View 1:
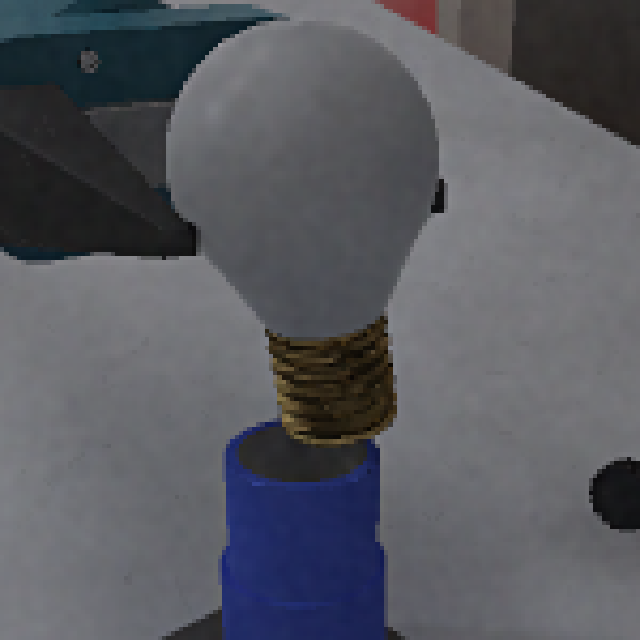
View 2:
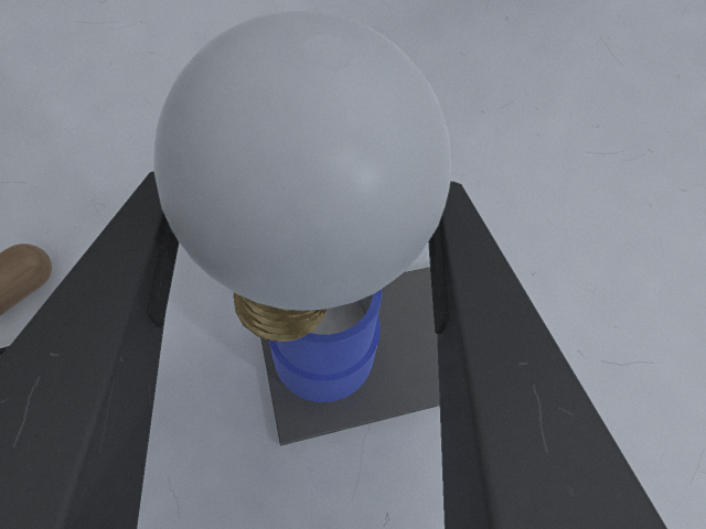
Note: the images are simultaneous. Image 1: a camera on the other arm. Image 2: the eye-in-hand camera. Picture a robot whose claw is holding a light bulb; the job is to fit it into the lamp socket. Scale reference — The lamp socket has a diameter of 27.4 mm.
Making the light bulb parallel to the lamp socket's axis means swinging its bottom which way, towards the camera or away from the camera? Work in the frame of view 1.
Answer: towards
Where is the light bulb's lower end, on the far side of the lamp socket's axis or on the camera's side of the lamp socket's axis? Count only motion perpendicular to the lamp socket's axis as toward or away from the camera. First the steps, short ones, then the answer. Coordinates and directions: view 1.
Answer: View 1: bottom at (339, 418), lamp socket at (302, 451)
View 2: bottom at (281, 299), lamp socket at (324, 289)
Let g be the gap along the axis, d the offset away from view 1's camera, and s the offset to the right in view 1
s ≈ 8.0 mm
In view 1 it looks 6.9 mm out along the axis: 0.89 g + 0.46 d - 0.01 s = 6.9
In view 2 it looks -2.9 mm out along the axis: 0.44 g - 0.78 d + 0.44 s = -2.9
Solving: g = 2.8 mm, d = 9.8 mm
Final answer: far side
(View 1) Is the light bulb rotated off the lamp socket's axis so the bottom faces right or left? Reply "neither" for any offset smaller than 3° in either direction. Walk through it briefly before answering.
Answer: Bottom at (339, 418)
50 mm back along its center line: (308, 198)
If it were straight, that would be at (339, 191)
The difference has a component of 31.5 px left
At about 5.09 px/mm, that's 31.5 / 5.09 = 6.2 mm
Its rear end leans asin(6.2 / 50) = 7° that way, so its bottom points right
Final answer: right
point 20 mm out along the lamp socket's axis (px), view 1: (300, 363)
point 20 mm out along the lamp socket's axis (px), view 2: (325, 254)
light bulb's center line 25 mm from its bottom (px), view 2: (289, 254)
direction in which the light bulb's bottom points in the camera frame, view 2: [-0.21, 0.49, 0.85]
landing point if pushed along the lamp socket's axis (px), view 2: (281, 303)
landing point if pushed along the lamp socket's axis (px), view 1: (339, 429)
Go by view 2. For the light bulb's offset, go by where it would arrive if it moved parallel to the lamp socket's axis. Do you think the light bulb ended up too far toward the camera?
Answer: Yes
